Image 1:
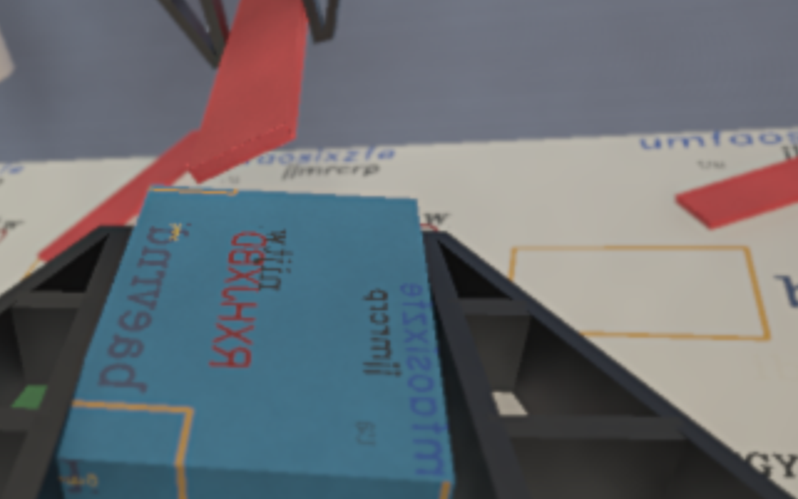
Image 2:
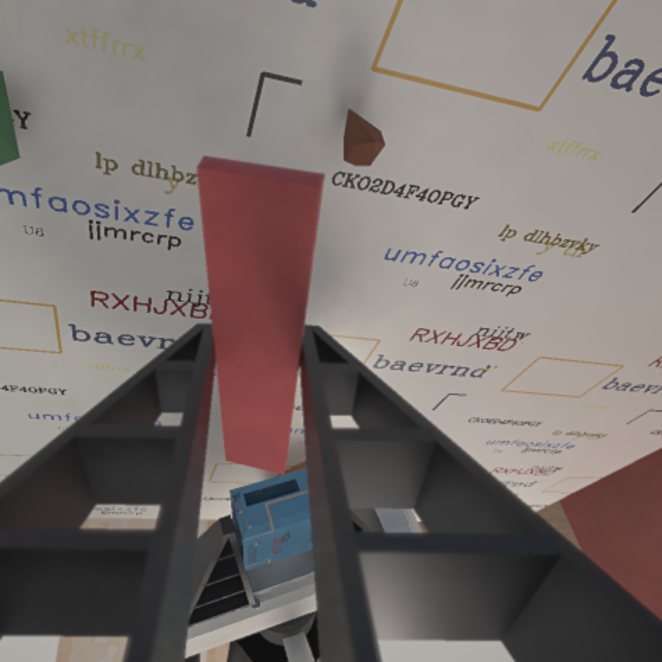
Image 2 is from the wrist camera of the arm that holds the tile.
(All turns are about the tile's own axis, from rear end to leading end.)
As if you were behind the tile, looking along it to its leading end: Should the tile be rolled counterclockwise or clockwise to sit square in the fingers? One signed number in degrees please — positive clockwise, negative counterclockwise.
-13.6
